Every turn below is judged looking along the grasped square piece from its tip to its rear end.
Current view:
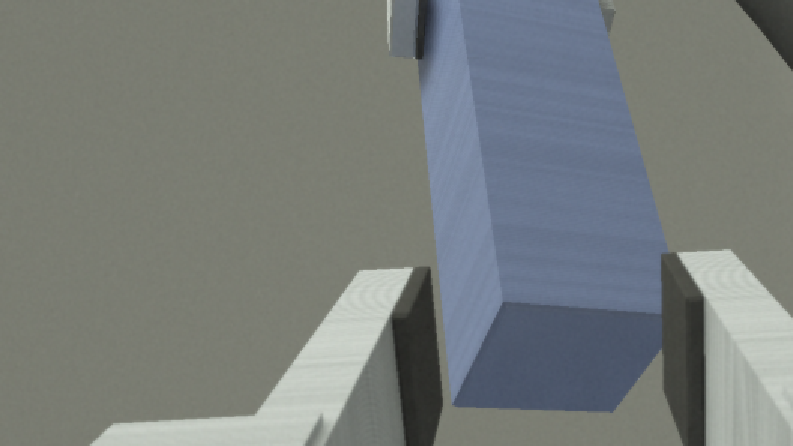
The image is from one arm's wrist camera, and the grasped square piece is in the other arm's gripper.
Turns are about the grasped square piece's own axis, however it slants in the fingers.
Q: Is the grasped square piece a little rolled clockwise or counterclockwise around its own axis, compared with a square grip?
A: Clockwise
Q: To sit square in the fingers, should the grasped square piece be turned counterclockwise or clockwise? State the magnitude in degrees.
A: Counterclockwise, 9°
